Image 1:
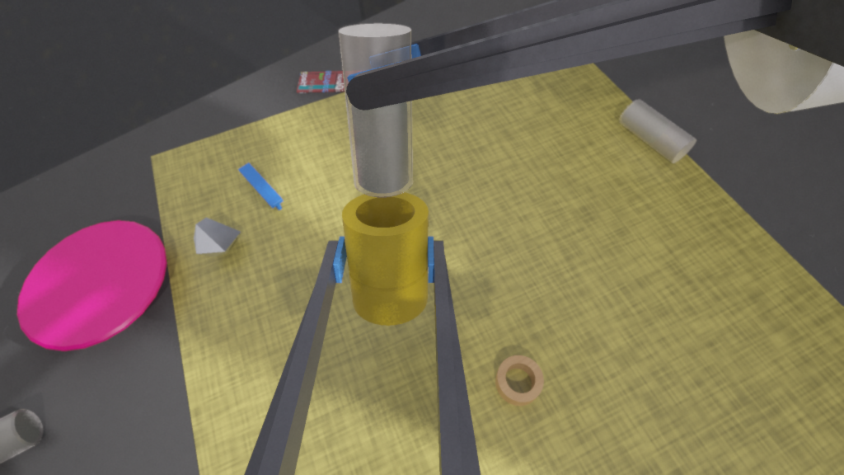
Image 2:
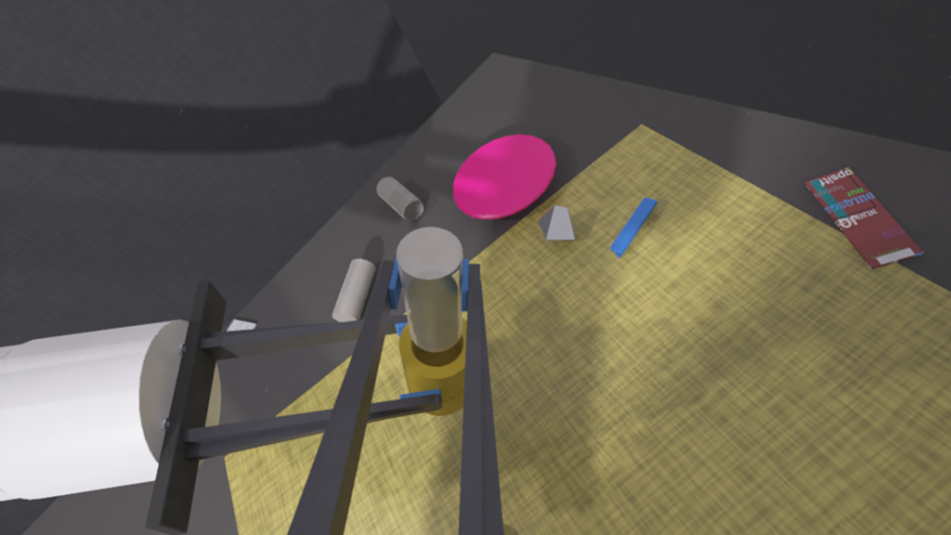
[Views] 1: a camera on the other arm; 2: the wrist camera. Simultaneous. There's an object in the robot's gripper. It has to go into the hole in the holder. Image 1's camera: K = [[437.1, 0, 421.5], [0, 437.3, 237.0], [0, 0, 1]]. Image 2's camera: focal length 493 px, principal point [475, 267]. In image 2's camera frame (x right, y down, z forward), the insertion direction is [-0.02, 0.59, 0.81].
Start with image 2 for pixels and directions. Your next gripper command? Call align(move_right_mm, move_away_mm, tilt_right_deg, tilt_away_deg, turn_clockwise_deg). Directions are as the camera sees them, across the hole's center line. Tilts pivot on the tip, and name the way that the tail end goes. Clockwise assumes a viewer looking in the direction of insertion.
align(0.0, 0.0, 0, 0, 0)
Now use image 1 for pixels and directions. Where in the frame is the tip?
[383, 184]
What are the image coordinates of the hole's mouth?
[385, 211]
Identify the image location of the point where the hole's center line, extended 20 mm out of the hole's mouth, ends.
[382, 164]
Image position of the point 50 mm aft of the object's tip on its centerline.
[375, 39]
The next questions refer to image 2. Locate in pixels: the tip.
[436, 329]
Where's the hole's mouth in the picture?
[437, 342]
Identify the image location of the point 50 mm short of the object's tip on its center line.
[430, 257]
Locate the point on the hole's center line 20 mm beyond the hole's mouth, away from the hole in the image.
[435, 319]
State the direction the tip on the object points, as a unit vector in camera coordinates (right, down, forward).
[-0.02, 0.59, 0.81]
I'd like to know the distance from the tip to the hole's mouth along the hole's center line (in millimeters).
11.8 mm
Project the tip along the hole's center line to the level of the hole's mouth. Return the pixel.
[437, 342]
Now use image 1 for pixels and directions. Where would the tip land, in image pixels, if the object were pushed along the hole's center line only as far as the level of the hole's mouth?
[385, 211]
